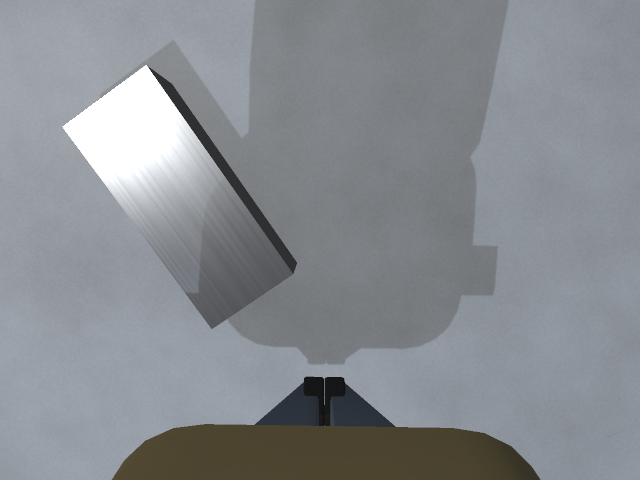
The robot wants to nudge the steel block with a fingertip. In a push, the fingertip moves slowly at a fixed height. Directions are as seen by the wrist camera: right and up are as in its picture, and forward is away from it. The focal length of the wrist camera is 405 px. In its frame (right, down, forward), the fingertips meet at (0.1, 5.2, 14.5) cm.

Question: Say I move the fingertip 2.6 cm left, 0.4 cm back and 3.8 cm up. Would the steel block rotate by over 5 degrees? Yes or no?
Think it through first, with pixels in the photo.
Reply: The push goes from (324, 386) to (248, 280).
In the photo, it goes mostly up.
The center of mass is at (191, 201).
The push's line passes through the center of mass.
Pushing up, through the center of mass, slides it with almost no turn.
Answer: No
